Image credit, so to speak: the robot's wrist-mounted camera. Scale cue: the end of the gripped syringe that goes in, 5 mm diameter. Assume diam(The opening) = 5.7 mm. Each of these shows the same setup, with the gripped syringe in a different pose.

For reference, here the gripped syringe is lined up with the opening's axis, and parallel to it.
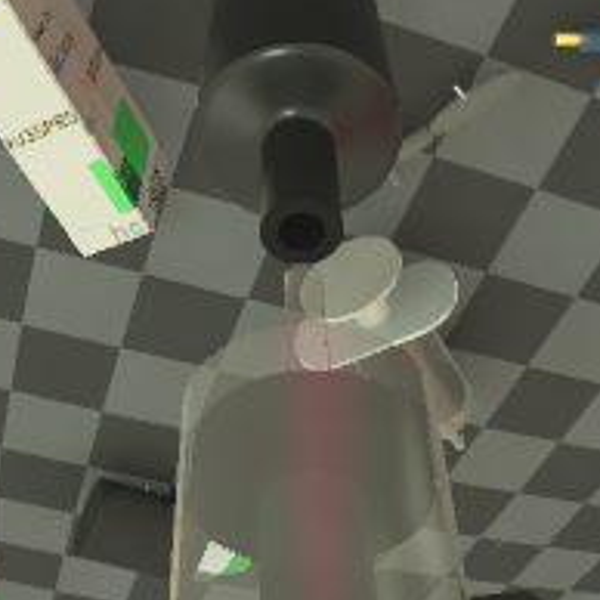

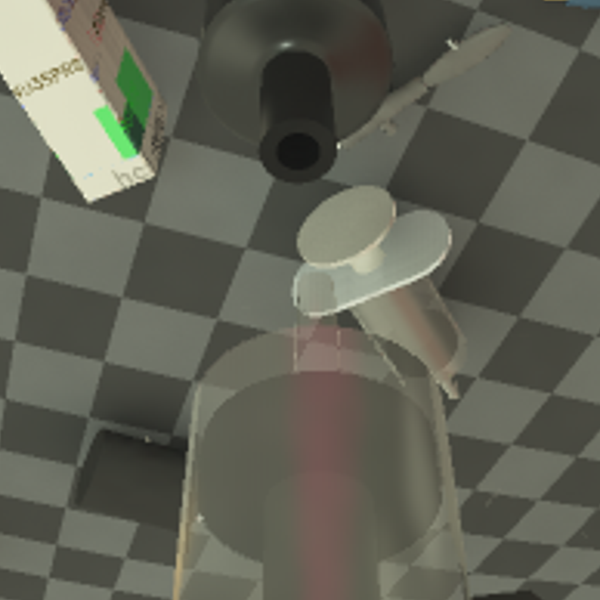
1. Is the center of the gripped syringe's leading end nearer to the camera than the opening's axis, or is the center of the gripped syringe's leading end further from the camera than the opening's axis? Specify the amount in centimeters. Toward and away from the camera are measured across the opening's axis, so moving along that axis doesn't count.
0.42 cm further
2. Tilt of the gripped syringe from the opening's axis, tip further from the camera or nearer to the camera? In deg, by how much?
3 degrees further

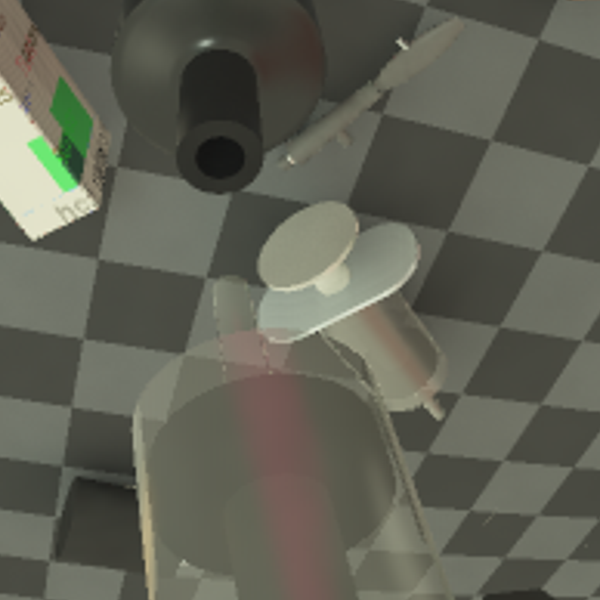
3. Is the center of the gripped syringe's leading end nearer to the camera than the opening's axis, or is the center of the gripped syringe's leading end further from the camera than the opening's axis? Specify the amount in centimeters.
1.07 cm further
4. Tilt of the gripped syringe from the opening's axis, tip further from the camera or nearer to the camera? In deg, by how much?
1 degree further

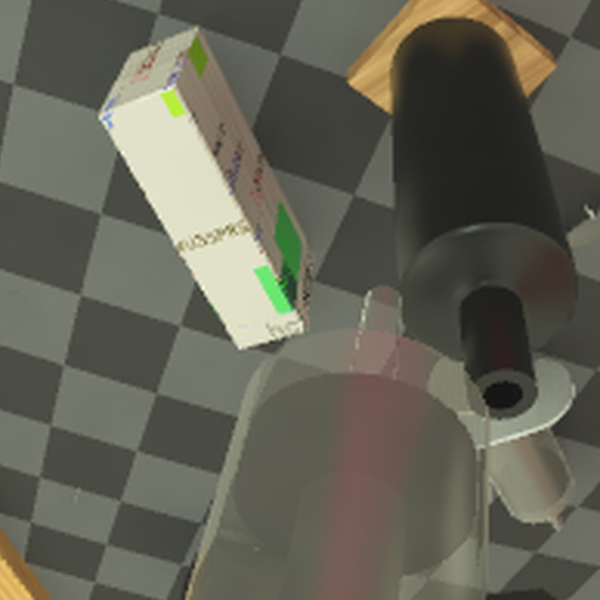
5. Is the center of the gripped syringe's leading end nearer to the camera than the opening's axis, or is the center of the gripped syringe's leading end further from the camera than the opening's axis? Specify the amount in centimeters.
2.65 cm nearer
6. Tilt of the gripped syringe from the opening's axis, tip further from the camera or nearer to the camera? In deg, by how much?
3 degrees further

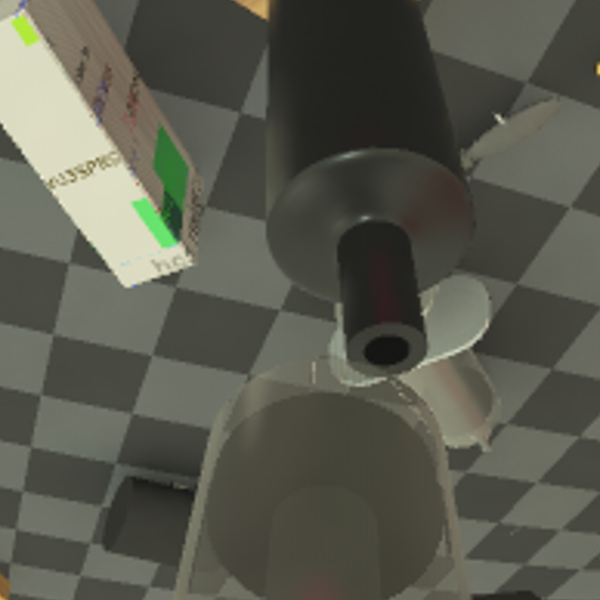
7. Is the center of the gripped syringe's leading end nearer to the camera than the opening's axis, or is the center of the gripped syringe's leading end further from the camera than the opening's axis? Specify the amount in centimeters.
0.02 cm further
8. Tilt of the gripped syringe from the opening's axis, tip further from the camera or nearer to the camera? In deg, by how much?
22 degrees further

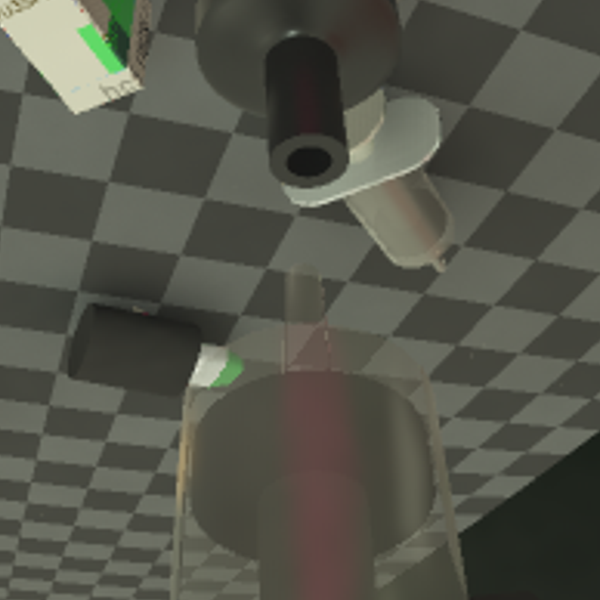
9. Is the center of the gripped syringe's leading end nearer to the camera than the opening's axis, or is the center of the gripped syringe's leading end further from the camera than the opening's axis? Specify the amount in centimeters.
0.05 cm nearer
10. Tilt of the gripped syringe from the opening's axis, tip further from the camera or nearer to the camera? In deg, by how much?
15 degrees further

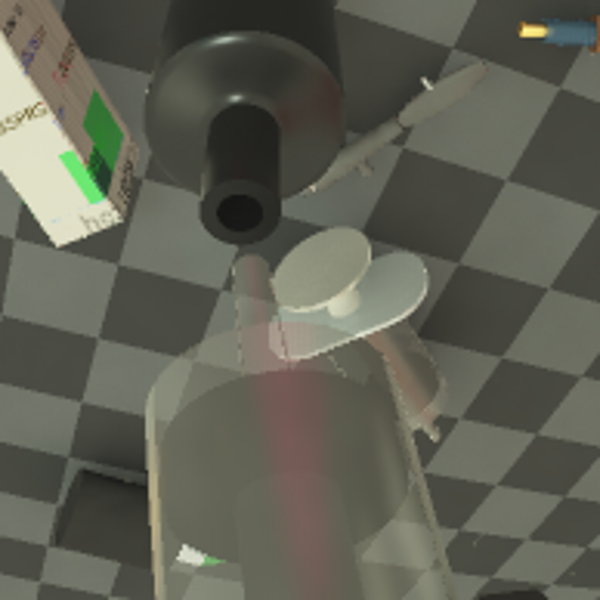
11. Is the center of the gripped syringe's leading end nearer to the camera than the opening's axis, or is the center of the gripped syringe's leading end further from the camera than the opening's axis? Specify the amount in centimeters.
0.20 cm nearer
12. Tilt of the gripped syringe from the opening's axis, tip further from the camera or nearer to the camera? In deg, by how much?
2 degrees nearer

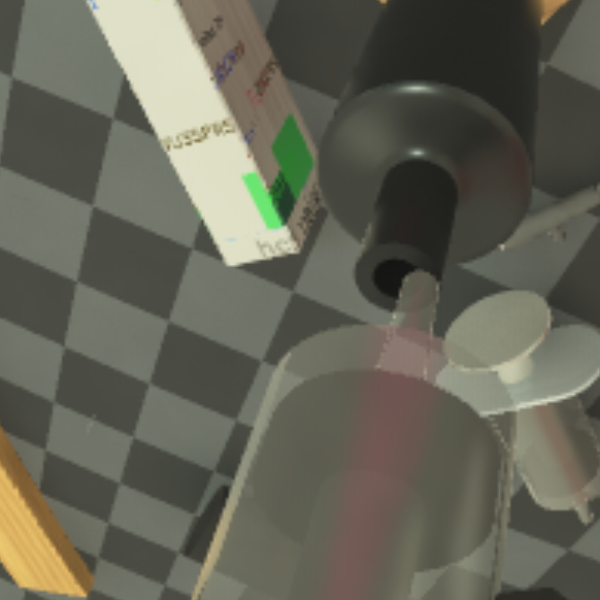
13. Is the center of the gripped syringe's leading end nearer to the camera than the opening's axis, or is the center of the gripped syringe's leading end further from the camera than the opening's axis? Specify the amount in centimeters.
0.09 cm nearer
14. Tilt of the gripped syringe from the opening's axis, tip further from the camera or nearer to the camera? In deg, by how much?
1 degree nearer
